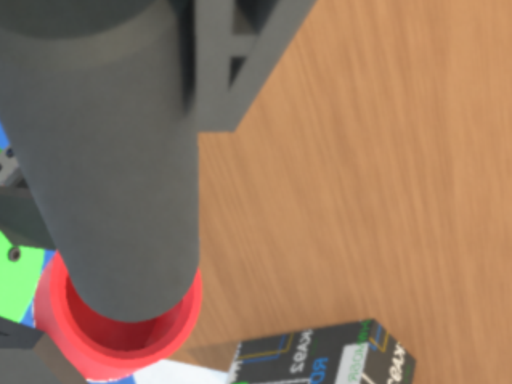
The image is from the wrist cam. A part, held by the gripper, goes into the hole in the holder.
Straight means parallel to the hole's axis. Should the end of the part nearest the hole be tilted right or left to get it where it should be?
left
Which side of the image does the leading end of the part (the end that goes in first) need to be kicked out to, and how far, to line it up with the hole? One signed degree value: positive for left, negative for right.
19.9°
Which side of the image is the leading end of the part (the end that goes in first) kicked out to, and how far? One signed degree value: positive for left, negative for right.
-19.9°
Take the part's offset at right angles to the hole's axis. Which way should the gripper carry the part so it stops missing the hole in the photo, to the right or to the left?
It should carry it to the right.
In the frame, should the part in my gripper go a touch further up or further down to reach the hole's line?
down
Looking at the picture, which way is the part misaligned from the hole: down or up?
Up
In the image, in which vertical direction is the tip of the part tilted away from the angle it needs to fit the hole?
Down
